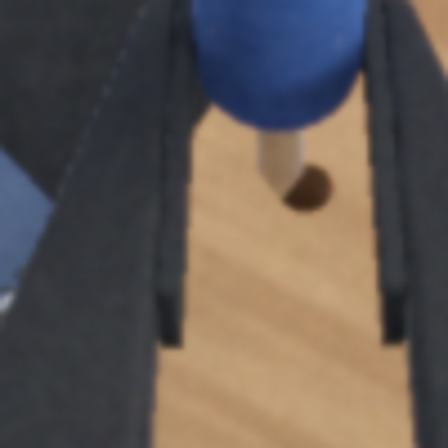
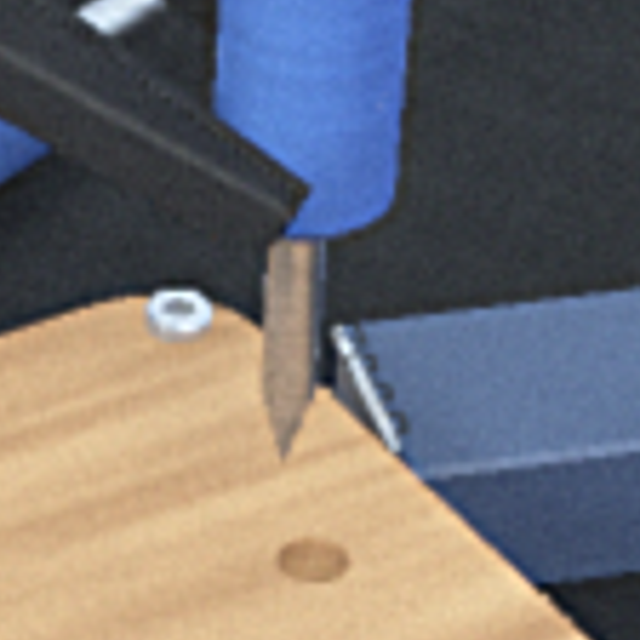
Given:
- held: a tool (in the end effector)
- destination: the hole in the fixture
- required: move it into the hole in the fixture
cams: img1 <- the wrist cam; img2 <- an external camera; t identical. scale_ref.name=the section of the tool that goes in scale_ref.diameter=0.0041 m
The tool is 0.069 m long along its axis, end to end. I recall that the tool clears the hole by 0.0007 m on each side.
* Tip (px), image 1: [280, 195]
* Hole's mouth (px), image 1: [305, 187]
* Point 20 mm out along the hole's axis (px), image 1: [306, 82]
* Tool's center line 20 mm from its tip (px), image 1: [279, 86]
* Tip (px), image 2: [282, 456]
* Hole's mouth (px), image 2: [313, 560]
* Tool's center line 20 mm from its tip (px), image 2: [299, 228]
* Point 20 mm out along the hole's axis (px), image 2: [330, 335]
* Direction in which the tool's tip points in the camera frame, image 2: [-0.08, 0.83, 0.56]
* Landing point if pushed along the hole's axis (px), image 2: [277, 526]
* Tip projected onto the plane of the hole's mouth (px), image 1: [281, 225]
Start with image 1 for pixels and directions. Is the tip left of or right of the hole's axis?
Left
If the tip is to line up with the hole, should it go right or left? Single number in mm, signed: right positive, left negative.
2
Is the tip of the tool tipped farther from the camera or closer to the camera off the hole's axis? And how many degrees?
0°
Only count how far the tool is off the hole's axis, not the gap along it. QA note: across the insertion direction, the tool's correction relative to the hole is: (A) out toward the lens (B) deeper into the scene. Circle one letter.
B
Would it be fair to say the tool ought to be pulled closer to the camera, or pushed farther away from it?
pushed
